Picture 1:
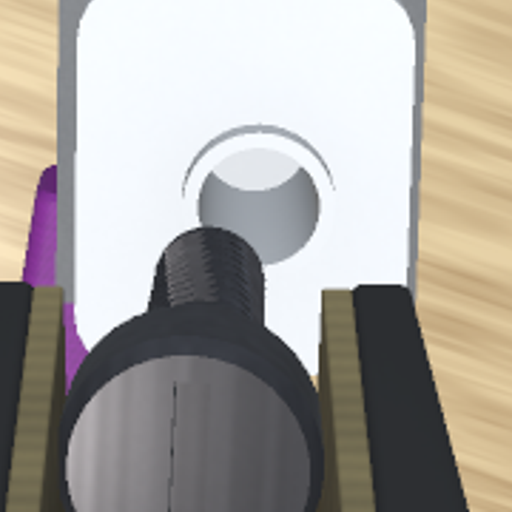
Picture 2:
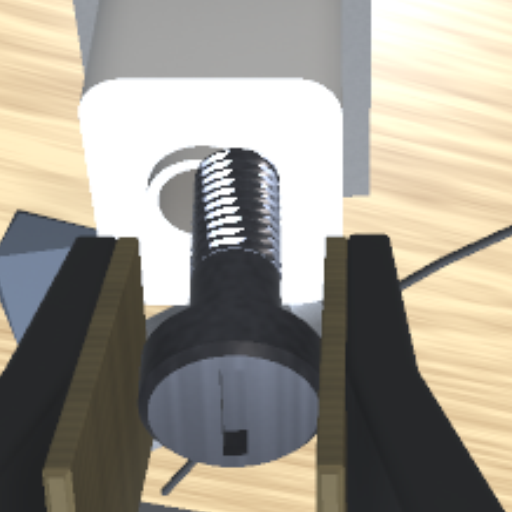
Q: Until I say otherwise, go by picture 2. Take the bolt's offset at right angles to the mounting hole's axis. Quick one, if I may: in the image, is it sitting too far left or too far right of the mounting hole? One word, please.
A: right
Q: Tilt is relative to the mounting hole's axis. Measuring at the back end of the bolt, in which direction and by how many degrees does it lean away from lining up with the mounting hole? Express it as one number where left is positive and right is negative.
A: -2°
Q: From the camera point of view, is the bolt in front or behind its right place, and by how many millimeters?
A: In front, 6 mm
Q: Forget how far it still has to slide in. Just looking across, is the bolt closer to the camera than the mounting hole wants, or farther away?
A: closer
